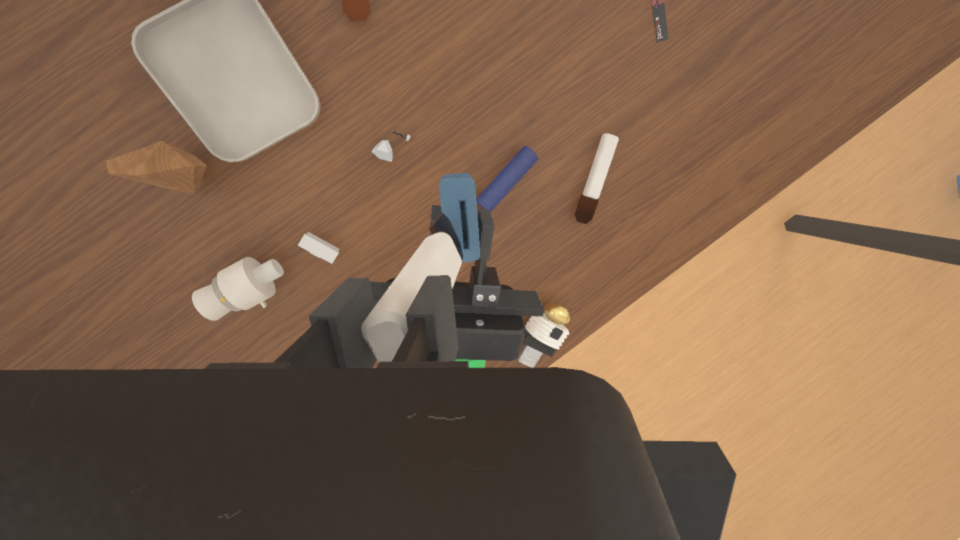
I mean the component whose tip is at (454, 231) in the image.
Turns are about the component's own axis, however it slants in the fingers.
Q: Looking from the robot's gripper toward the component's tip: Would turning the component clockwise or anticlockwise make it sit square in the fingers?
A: clockwise
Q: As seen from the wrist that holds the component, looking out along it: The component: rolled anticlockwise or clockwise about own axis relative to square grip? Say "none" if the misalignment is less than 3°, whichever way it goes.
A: anticlockwise
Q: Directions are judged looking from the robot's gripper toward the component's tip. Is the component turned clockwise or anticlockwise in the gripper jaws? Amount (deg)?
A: 19° anticlockwise
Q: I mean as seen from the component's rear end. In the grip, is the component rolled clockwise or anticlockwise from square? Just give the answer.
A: anticlockwise
